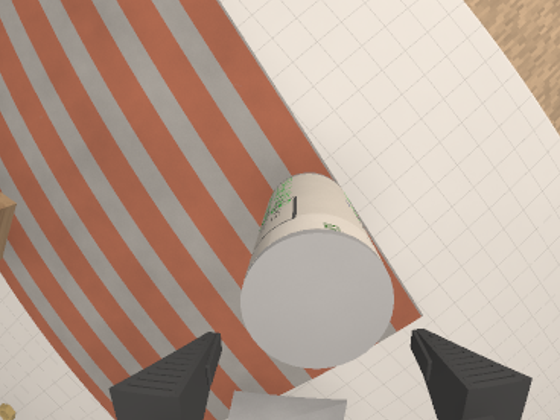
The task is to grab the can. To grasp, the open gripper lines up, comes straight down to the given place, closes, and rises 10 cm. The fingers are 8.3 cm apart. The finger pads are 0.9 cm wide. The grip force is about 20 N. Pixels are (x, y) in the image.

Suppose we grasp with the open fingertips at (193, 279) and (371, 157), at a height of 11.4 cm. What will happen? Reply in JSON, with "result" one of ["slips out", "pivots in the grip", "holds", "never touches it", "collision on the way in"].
{"result": "slips out"}
